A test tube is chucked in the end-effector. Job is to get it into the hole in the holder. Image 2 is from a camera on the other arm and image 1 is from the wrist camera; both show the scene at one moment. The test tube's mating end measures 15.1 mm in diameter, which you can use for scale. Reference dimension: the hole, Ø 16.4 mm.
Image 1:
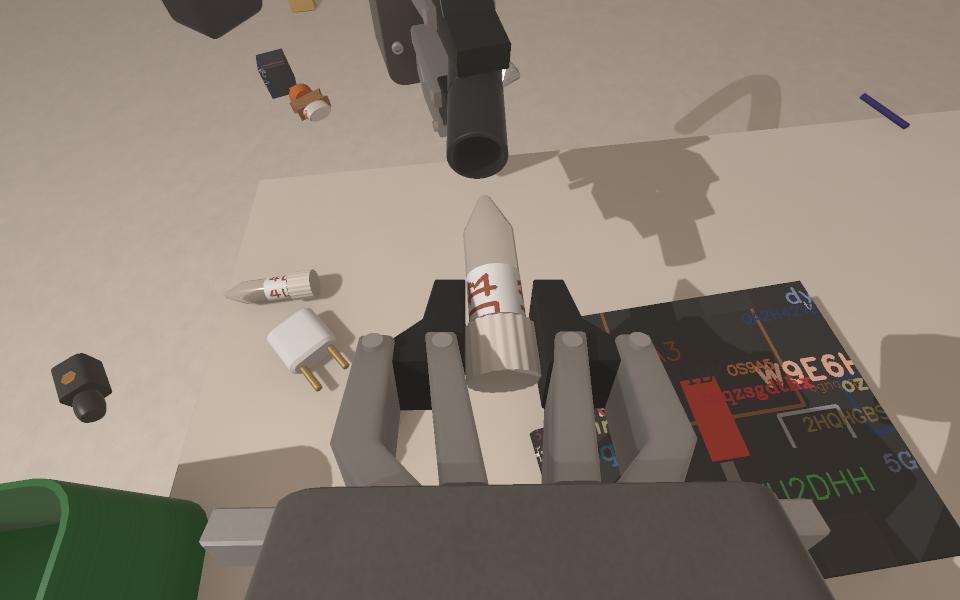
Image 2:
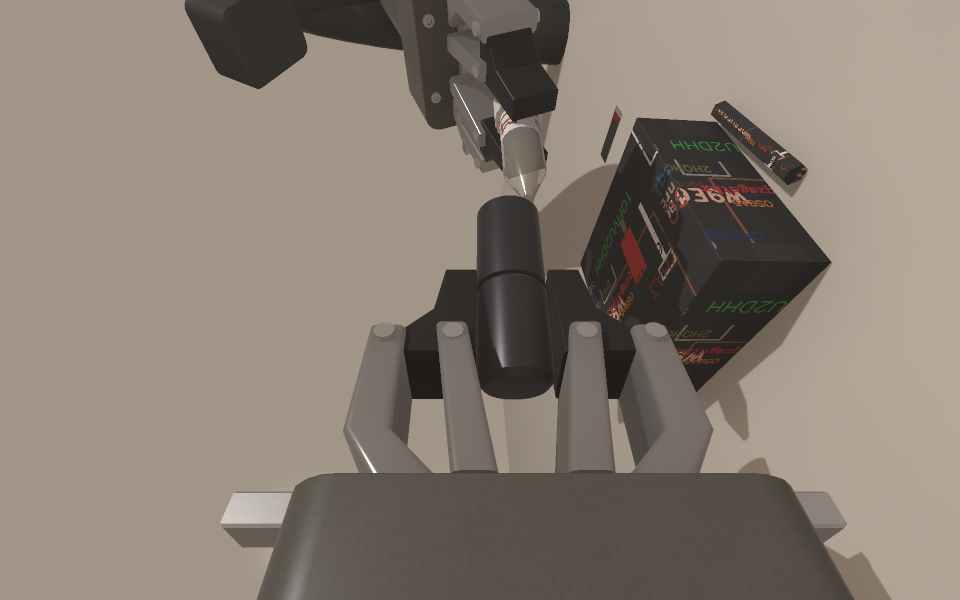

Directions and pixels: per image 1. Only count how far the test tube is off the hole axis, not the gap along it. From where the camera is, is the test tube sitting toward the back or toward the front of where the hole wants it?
back

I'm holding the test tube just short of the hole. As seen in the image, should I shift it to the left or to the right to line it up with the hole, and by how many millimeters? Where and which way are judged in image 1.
To the left, 1.7 mm

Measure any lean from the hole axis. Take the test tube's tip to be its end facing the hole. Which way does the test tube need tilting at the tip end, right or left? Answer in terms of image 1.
Right

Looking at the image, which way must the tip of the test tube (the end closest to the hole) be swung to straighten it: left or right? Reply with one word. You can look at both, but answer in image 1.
right

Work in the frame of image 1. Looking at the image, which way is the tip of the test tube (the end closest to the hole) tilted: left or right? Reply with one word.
left
